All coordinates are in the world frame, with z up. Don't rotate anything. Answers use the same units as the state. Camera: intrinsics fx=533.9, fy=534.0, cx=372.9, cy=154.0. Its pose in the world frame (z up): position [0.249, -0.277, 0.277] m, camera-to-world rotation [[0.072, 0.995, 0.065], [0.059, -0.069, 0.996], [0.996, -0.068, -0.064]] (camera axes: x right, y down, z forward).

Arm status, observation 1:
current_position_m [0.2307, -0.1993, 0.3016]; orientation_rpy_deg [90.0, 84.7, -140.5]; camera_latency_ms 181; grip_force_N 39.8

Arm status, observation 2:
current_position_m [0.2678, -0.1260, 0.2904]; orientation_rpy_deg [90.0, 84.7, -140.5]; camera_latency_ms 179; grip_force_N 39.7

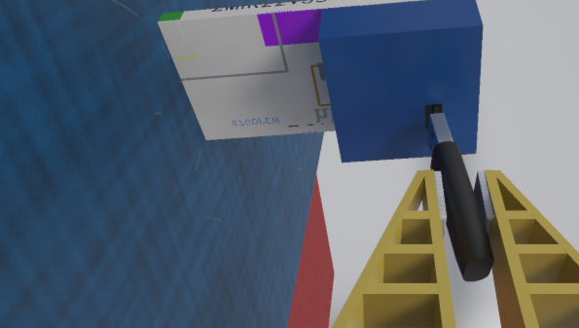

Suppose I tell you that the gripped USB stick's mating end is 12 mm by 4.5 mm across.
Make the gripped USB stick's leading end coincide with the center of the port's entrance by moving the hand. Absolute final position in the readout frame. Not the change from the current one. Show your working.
Now at [0.2678, -0.1260, 0.2904]
Move by [-0.0018, 0.0018, 0.0000]
x: 0.2678 - 0.0018 = 0.2660
y: -0.1260 + 0.0018 = -0.1242
z: 0.2904 + 0.0000 = 0.2904
Final answer: [0.2660, -0.1242, 0.2904]
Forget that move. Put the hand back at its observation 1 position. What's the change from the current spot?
[-0.0371, -0.0733, 0.0112]
